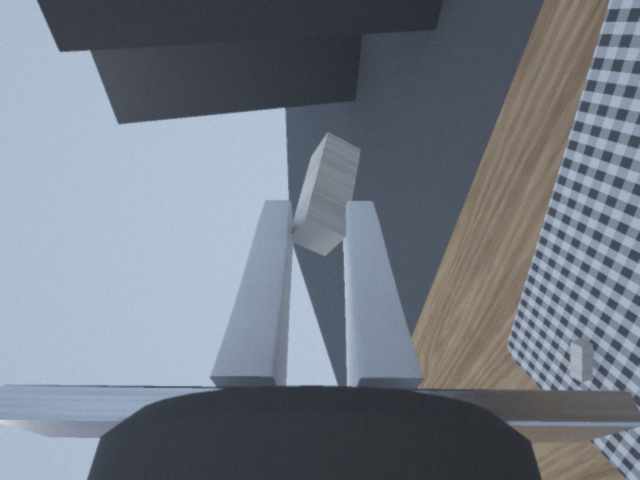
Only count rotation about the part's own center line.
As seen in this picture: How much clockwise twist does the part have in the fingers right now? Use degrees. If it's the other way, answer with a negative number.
26
